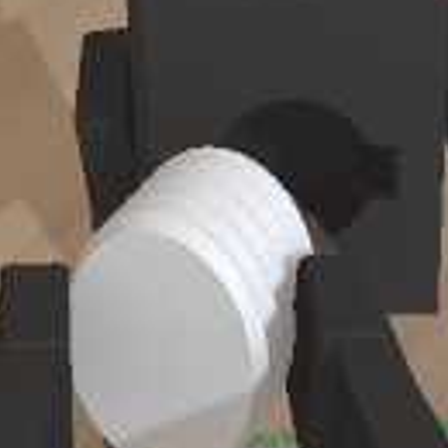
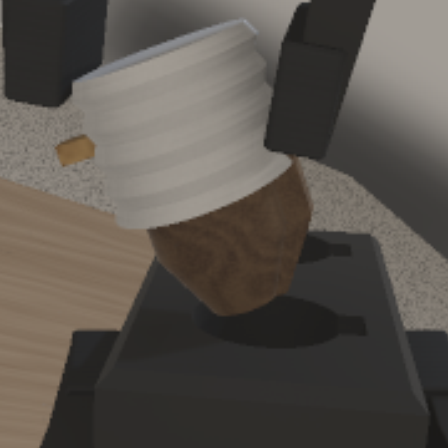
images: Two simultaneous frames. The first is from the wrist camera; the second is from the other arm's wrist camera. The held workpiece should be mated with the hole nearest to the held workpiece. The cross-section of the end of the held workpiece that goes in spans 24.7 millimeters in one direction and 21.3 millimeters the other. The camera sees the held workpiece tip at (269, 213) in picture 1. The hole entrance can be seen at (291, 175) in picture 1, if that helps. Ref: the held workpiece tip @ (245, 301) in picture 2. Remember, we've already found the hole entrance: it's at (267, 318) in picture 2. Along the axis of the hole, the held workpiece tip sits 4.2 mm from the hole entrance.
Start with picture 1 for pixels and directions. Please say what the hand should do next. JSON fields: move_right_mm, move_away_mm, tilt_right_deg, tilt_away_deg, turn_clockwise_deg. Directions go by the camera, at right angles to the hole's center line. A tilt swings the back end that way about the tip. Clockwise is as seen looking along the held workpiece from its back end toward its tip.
{"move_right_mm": 3.6, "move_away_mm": -4.0, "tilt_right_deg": 21, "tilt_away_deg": 1, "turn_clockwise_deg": -4}
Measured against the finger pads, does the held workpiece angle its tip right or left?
Right
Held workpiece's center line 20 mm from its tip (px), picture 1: (217, 280)
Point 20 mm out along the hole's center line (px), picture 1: (296, 241)
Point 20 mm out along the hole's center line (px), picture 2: (275, 196)
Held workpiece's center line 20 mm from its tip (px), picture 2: (204, 179)
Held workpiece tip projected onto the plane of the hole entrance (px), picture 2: (244, 326)
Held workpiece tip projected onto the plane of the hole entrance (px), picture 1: (268, 200)
